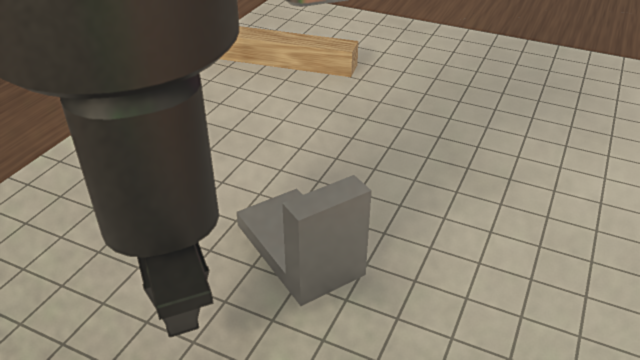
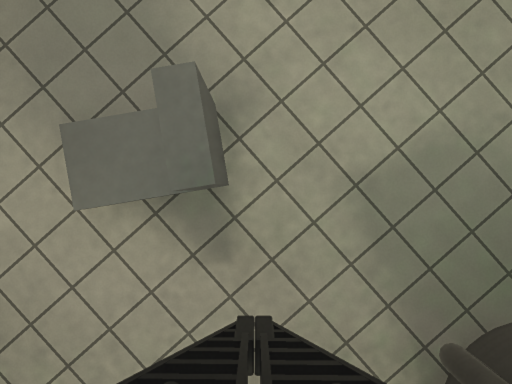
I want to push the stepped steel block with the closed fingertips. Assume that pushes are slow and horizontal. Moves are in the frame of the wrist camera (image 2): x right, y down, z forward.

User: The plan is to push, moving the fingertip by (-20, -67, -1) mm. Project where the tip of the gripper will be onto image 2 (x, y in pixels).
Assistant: (204, 161)

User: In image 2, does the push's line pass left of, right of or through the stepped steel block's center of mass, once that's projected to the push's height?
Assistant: Right of it

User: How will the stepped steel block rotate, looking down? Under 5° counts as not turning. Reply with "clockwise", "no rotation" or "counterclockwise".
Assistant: counterclockwise
